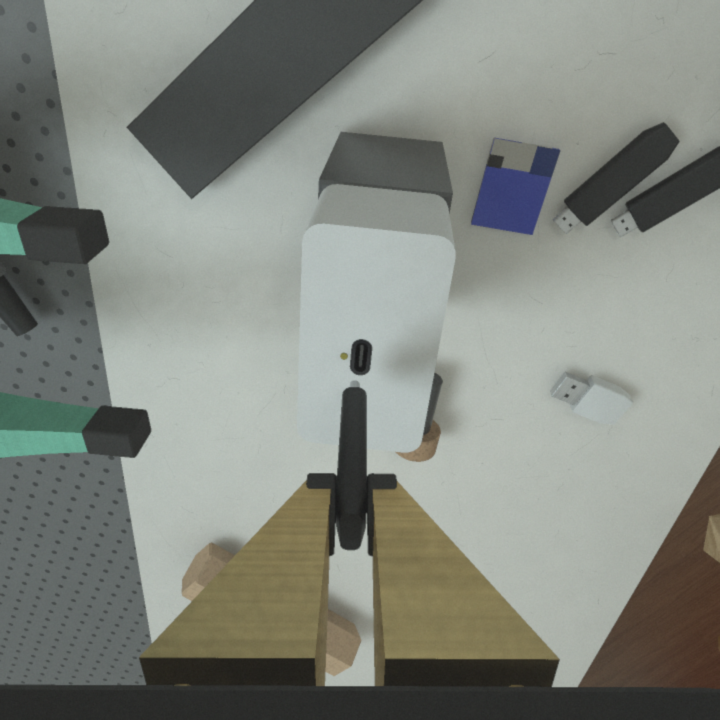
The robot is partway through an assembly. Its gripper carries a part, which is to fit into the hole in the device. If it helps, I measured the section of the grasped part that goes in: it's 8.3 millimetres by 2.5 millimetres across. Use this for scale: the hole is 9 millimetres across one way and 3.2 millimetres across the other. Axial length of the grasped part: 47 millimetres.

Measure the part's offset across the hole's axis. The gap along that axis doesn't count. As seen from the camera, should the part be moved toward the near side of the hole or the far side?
near
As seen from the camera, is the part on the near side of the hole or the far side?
far
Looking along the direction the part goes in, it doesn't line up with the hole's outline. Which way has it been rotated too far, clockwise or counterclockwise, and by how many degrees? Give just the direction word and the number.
counterclockwise 4
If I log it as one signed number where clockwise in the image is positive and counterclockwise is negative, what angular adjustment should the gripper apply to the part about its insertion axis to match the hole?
4°
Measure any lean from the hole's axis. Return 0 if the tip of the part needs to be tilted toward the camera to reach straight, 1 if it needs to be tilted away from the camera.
0
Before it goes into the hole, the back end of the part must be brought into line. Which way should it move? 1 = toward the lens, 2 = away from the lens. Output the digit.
2
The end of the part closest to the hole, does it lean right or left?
It leans left.
